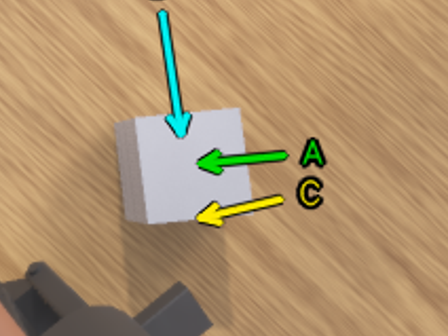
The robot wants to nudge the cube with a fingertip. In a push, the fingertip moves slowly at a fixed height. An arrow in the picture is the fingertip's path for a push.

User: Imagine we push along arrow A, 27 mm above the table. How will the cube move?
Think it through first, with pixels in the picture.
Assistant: The push goes from (283, 155) to (201, 163).
In the picture, it goes mostly left.
The center of mass is at (180, 166). Projected to the push's height, it's at (186, 165).
The push's line passes through the center of mass.
Pushing left, through the center of mass, slides it with almost no turn.
Answer: It slides along with almost no turn.
